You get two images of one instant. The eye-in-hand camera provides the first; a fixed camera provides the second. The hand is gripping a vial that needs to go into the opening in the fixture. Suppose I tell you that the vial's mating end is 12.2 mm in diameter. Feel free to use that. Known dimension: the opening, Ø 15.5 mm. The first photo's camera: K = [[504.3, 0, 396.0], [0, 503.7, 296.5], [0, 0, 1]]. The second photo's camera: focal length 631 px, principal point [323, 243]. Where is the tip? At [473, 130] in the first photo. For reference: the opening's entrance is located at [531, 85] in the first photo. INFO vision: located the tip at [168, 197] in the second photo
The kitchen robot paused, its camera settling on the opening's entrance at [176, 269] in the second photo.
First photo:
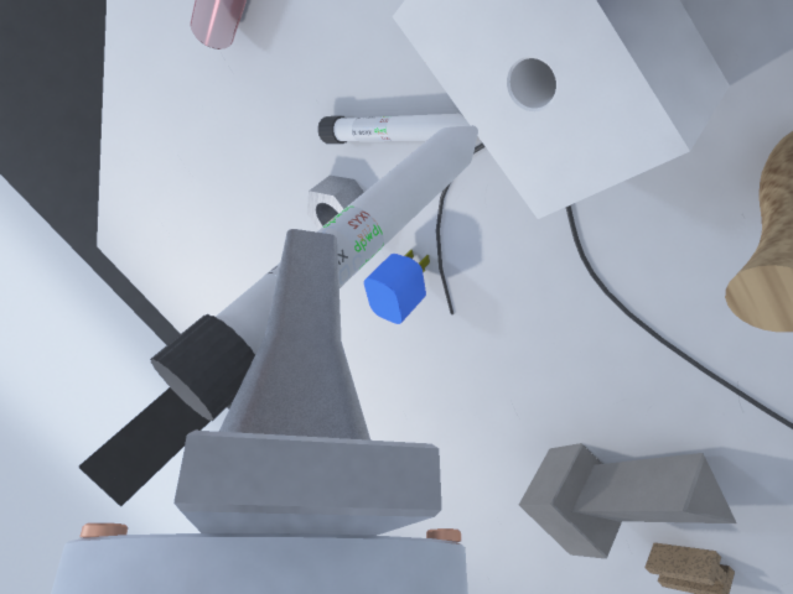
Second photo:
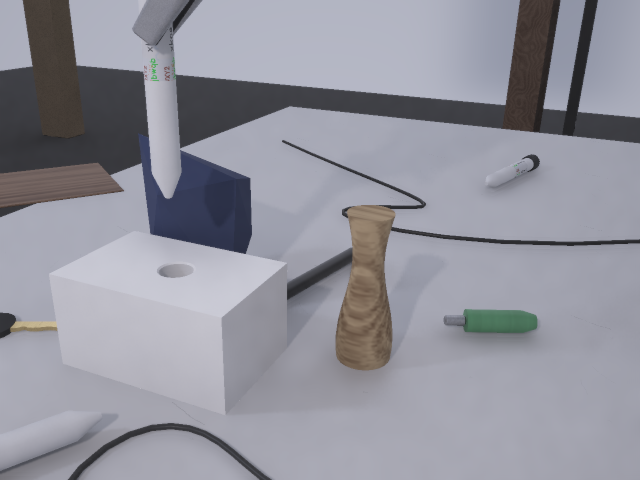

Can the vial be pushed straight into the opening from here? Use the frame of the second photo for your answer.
Yes. It's lined up and straight, so slide it straight in.
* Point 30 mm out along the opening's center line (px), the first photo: [483, 127]
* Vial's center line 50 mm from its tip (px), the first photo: [361, 230]
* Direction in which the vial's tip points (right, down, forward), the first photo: [0.59, -0.62, 0.52]
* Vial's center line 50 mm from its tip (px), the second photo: [160, 77]
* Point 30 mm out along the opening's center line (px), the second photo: [171, 206]
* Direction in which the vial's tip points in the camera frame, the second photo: [-0.03, 0.92, 0.39]
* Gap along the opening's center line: 34.0 mm
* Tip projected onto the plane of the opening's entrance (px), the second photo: [173, 269]
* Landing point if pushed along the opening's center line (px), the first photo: [528, 82]

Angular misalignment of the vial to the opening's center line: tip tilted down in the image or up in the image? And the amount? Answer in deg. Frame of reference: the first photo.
0°

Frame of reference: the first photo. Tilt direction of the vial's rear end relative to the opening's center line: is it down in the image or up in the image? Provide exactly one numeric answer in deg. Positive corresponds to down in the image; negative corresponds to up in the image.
0
